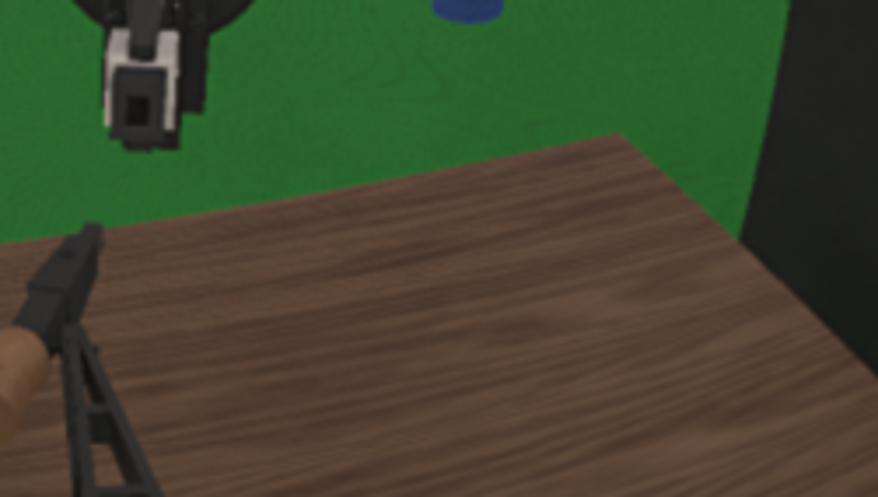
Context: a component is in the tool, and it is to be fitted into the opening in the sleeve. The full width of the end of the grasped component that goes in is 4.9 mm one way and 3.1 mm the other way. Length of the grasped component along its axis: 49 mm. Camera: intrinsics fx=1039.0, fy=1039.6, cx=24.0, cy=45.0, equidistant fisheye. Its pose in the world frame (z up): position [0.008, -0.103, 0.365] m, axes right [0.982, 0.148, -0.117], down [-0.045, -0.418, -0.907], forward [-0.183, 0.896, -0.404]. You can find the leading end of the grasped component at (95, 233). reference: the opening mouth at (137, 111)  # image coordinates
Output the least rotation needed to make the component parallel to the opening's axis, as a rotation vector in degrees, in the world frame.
[-2, 1, 12]

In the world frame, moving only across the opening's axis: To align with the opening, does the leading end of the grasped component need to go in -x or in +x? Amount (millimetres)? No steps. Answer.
+x, 7.6 mm

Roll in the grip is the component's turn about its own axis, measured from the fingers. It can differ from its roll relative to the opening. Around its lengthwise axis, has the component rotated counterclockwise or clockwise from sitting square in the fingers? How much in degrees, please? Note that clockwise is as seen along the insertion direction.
Unclear from this view: somewhere between 1 degree clockwise and 31 degrees counterclockwise. I'd look again from closer, or from another side.

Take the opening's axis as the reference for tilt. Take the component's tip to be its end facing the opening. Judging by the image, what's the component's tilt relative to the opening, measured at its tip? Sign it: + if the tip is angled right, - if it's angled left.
12°

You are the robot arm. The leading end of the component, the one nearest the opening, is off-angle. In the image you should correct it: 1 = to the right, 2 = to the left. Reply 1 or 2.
2

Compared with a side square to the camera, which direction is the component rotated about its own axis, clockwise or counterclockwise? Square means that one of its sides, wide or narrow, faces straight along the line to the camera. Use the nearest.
counterclockwise

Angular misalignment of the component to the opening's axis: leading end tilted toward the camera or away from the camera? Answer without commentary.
toward

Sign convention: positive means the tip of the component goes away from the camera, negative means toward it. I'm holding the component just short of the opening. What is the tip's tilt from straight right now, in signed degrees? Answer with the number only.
-5

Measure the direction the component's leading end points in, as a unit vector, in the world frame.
[0.21, 0.98, -0.04]

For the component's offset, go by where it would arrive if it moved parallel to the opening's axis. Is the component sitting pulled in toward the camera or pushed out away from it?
Pushed out away from the camera, 18.7 mm.

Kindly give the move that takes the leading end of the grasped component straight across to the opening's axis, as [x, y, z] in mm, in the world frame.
[7.6, 1.5, 17.4]

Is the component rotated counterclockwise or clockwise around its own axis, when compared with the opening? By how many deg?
Can't tell exactly from this view: probably between 22 degrees clockwise and 11 degrees counterclockwise. I'd look again from closer, or from another side.
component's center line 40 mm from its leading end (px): (9, 378)
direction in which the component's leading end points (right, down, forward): [0.36, -0.38, 0.85]
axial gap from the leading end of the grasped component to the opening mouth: 12.2 mm
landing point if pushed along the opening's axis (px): (101, 200)
